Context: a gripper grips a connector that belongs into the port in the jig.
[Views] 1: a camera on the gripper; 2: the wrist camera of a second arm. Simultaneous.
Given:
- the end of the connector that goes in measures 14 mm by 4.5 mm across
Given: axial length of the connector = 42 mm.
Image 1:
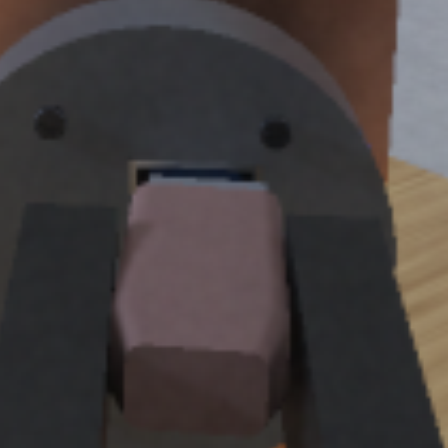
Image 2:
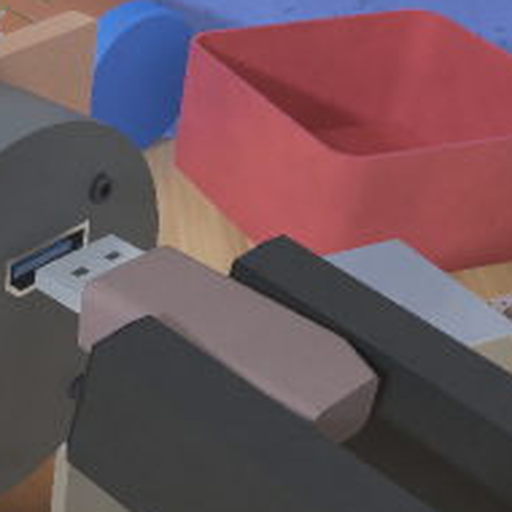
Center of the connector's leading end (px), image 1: (207, 196)
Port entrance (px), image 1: (195, 188)
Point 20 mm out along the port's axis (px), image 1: (199, 262)
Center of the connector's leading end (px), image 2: (71, 265)
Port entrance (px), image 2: (47, 261)
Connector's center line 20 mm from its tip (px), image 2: (188, 332)
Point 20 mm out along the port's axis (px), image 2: (166, 324)
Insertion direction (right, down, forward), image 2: [-0.70, -0.44, 0.56]
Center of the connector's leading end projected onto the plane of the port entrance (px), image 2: (54, 255)
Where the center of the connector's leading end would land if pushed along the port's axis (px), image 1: (206, 186)
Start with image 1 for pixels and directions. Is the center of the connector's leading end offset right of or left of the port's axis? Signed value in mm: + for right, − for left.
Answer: 1
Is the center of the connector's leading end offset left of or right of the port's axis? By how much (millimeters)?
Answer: Right, 1 mm
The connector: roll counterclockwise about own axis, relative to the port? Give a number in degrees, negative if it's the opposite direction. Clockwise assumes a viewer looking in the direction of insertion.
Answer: 0
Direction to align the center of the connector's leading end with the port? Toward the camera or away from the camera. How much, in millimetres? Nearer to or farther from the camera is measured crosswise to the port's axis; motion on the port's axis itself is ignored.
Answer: 0 mm
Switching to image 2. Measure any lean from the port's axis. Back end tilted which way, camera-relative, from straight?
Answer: Toward the camera.
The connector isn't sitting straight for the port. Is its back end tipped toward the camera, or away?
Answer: Toward
